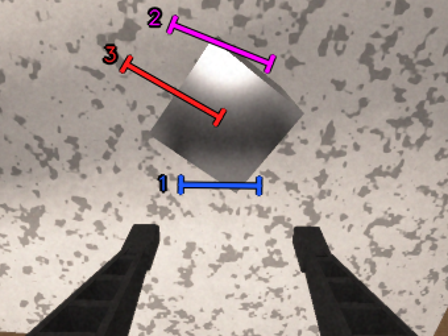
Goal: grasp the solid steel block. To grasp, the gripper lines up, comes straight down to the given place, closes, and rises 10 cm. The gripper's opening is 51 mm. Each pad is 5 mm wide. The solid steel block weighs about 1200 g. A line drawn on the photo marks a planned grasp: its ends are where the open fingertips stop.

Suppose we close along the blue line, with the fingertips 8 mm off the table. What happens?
The fingers miss it, and close on air.
